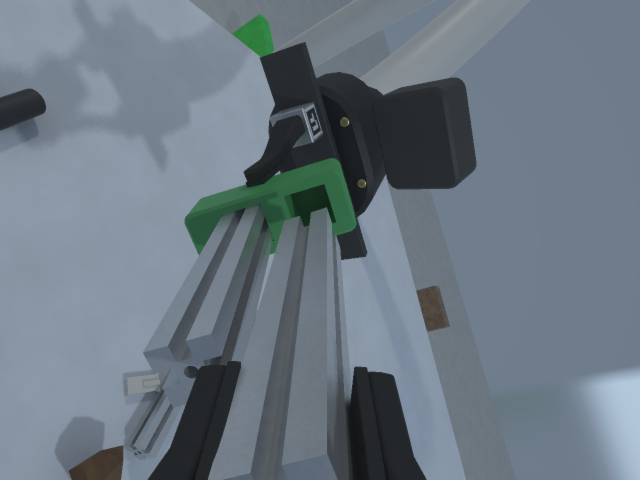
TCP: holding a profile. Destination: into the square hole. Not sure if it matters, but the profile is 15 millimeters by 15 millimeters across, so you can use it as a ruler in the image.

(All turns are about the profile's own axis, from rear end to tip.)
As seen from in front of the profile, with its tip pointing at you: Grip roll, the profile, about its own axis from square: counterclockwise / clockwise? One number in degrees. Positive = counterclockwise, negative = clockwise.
-21.7
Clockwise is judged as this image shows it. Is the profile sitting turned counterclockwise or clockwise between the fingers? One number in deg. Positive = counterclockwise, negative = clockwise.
21.7
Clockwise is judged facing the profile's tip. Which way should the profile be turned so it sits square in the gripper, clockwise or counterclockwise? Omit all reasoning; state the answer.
counterclockwise
